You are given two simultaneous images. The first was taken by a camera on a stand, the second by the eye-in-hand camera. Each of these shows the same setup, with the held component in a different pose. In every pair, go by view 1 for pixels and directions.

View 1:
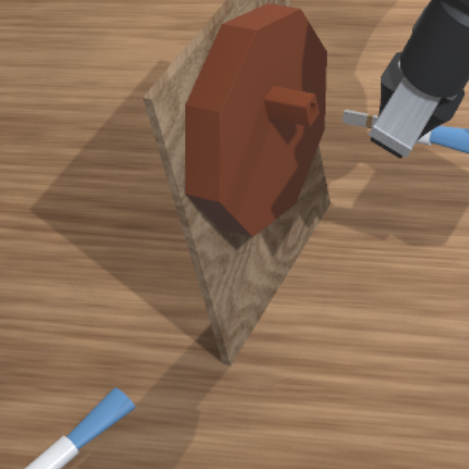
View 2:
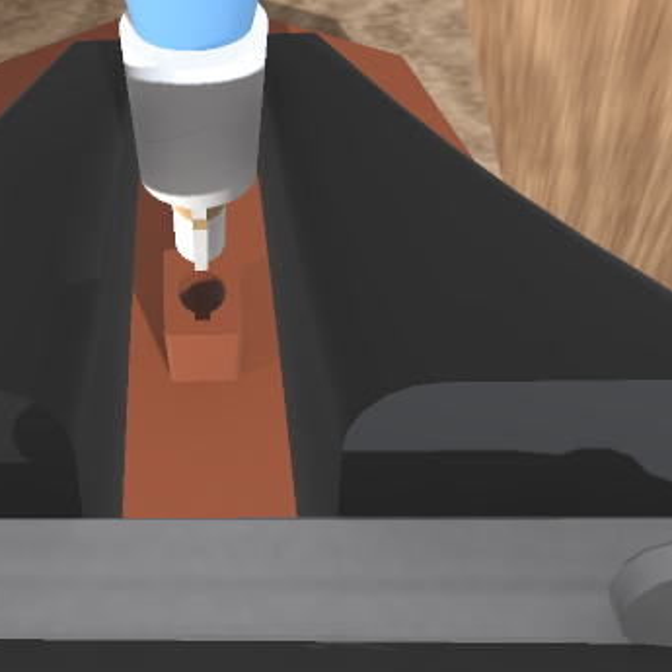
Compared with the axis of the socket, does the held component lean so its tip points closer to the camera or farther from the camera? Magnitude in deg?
0 deg

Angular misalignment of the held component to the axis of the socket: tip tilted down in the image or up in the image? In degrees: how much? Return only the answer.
0 deg

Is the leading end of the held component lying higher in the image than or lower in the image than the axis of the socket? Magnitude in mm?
0.0 mm

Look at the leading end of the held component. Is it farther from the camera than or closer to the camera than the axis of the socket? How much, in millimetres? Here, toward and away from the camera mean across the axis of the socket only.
0.0 mm

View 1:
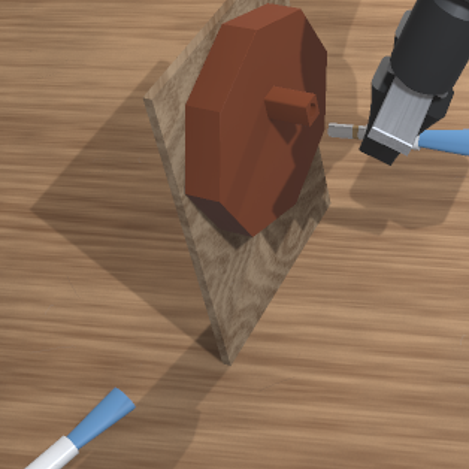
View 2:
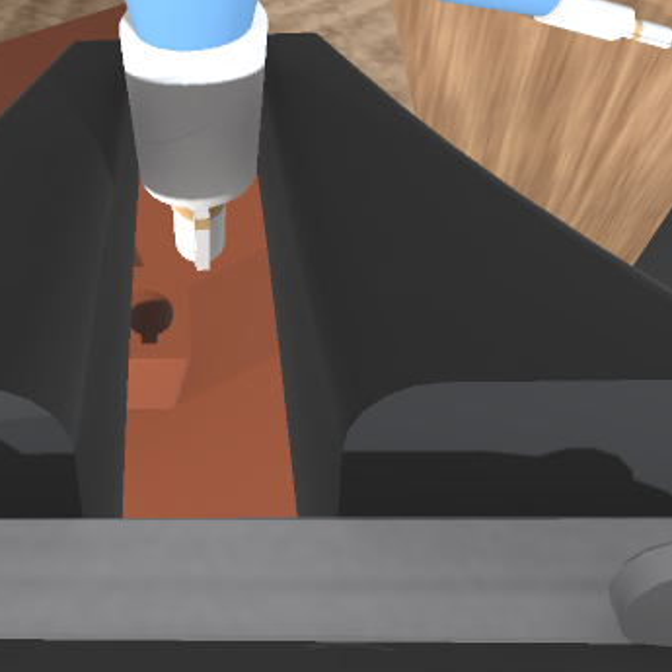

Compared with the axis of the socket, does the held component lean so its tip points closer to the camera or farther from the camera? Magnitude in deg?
closer, 4 deg

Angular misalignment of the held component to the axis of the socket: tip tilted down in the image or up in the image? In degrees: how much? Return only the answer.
down, 6 deg

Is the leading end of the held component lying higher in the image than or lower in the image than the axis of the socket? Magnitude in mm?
lower, 6.7 mm

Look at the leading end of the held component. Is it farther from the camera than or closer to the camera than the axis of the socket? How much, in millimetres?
closer, 0.6 mm

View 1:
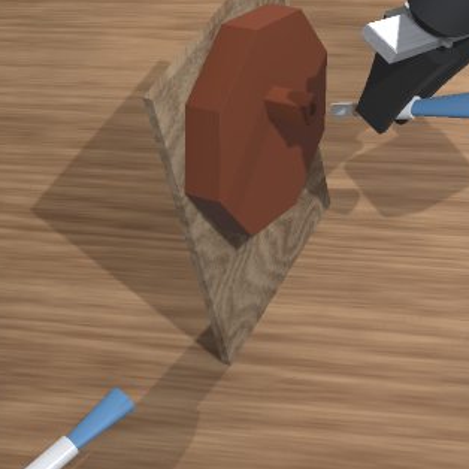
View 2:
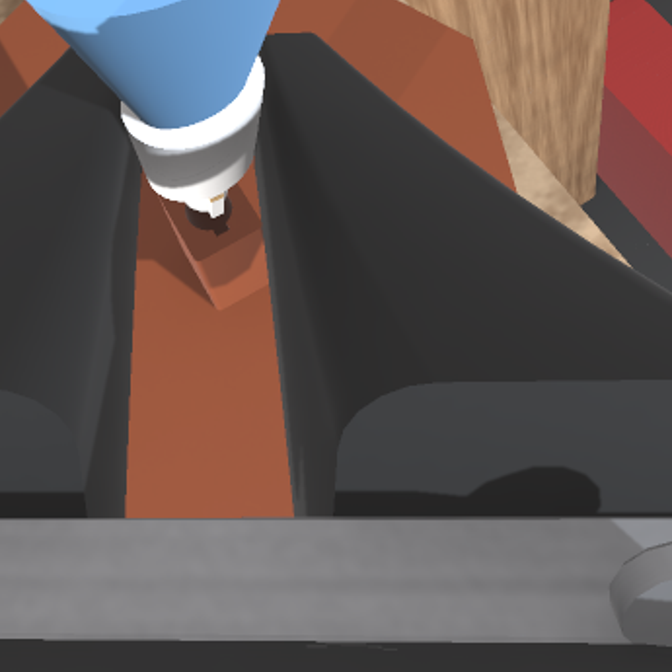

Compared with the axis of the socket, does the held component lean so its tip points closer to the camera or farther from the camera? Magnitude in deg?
farther, 11 deg

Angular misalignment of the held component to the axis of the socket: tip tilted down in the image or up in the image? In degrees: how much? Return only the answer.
down, 11 deg

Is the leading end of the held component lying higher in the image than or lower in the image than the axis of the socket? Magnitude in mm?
higher, 1.4 mm

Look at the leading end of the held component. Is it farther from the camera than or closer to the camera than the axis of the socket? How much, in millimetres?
closer, 1.4 mm

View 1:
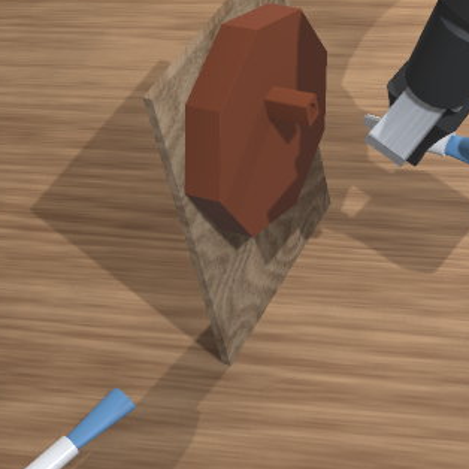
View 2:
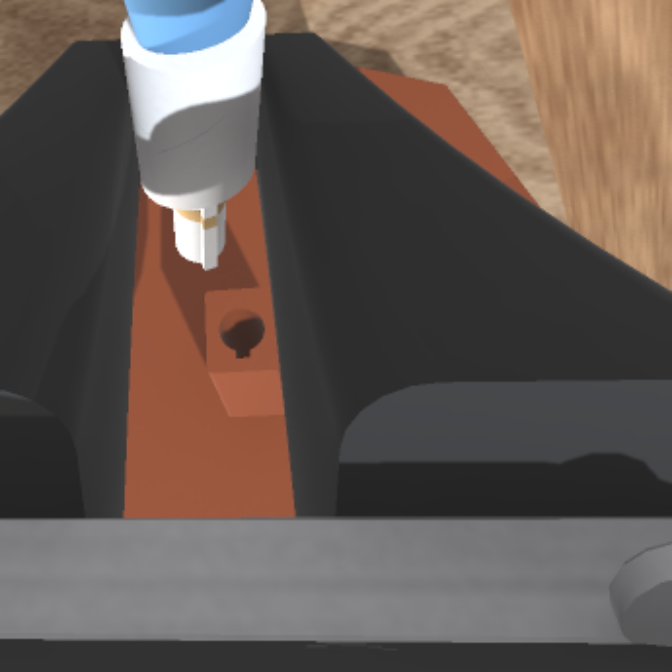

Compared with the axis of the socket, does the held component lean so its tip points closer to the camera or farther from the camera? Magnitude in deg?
farther, 7 deg

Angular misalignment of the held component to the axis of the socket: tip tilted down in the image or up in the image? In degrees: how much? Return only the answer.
up, 4 deg

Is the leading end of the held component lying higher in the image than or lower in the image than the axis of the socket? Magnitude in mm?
higher, 0.2 mm

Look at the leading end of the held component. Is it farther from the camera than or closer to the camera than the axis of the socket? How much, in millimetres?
farther, 2.0 mm

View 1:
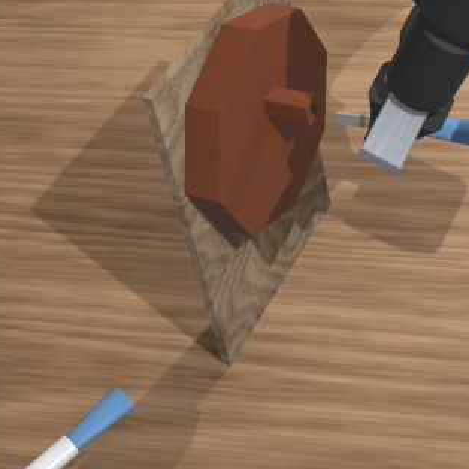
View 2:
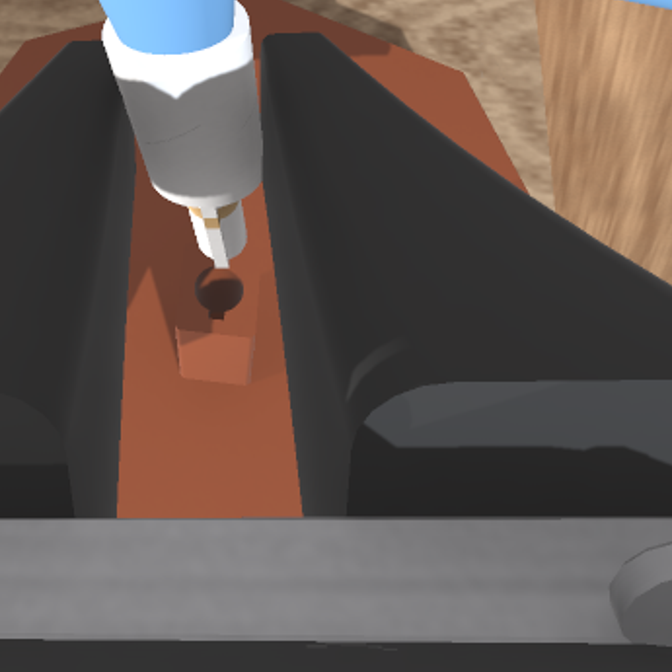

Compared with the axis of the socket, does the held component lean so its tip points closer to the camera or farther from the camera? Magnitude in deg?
closer, 3 deg

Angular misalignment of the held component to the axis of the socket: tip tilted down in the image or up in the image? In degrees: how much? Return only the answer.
down, 5 deg

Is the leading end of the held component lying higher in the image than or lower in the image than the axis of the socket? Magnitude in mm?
lower, 1.2 mm

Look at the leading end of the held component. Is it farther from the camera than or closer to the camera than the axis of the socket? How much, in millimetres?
farther, 0.9 mm

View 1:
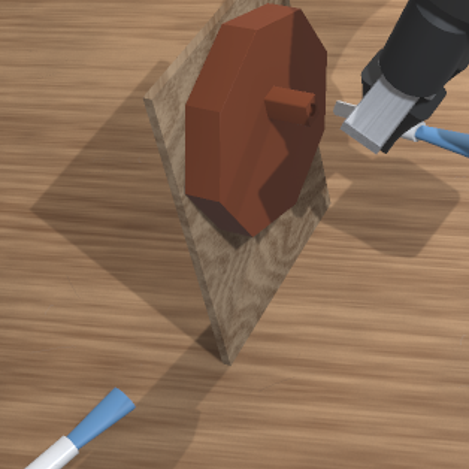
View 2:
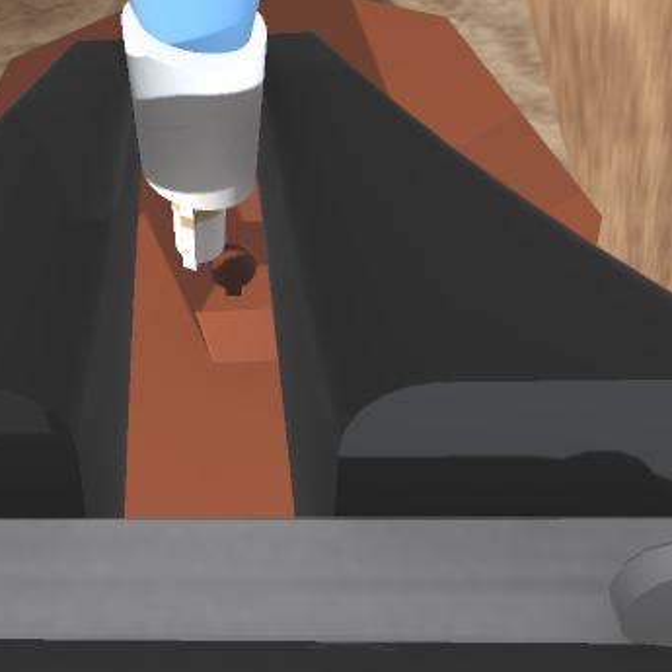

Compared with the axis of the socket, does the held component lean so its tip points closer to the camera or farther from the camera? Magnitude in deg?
farther, 4 deg

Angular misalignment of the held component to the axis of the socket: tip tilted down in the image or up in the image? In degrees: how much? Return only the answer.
up, 4 deg

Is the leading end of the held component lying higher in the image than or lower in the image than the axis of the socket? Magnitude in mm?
higher, 2.6 mm

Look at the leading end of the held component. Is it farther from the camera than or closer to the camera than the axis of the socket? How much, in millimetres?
farther, 1.2 mm
